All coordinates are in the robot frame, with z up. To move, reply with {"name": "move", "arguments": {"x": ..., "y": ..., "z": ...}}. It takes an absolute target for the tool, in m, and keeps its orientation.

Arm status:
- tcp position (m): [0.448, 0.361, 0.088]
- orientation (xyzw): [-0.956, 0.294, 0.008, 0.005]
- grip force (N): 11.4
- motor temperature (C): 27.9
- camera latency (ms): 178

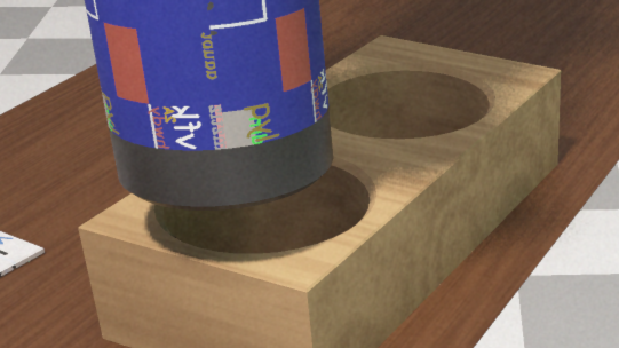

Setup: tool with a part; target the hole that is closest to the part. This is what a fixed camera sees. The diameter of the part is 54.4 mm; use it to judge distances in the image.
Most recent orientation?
[-0.956, 0.294, 0.008, 0.005]

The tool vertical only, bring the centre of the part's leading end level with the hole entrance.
{"name": "move", "arguments": {"x": 0.448, "y": 0.361, "z": 0.071}}

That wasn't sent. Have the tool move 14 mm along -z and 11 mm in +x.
{"name": "move", "arguments": {"x": 0.459, "y": 0.361, "z": 0.074}}
